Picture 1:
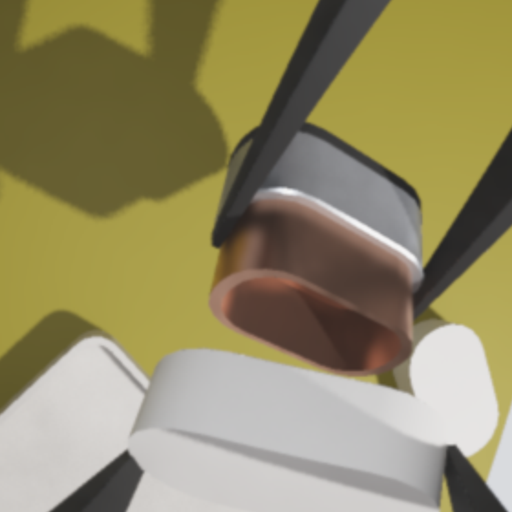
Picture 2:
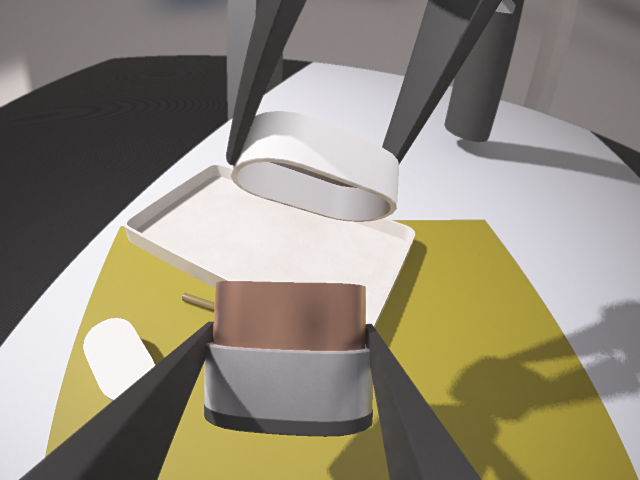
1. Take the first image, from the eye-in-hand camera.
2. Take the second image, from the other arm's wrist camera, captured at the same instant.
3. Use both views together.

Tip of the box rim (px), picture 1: x=313, y=329
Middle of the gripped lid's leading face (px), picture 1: x=298, y=413
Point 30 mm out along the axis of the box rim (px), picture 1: x=301, y=441
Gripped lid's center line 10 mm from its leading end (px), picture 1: x=287, y=457
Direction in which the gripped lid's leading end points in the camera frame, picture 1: [0.20, -0.77, 0.61]
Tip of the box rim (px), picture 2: x=290, y=286
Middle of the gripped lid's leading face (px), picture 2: x=315, y=195
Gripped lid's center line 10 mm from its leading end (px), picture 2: x=319, y=169
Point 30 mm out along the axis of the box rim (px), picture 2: x=293, y=207
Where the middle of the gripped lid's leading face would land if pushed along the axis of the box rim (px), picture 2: x=314, y=283
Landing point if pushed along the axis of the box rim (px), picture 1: x=311, y=292
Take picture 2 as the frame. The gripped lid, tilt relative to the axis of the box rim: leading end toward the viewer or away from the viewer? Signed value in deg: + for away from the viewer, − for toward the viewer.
-1.3
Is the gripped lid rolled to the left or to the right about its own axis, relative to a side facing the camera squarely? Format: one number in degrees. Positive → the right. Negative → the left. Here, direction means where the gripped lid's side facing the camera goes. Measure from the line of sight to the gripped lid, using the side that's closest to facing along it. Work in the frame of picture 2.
24.9
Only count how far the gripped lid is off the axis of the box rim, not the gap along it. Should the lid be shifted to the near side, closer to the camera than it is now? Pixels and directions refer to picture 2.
No
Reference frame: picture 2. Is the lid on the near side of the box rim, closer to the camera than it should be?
Yes
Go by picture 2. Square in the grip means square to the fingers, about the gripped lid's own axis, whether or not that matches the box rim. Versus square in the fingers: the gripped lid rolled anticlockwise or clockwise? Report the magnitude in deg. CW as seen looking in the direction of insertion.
Clockwise, 8.6°
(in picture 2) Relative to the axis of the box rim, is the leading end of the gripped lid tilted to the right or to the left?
Left
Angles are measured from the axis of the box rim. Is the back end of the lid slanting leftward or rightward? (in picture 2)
It slants rightward.
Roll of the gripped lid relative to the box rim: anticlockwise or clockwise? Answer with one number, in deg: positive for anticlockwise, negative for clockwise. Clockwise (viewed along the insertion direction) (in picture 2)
30.6
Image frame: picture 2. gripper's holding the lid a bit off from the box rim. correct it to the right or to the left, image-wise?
to the left
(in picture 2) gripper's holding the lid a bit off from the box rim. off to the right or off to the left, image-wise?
to the right
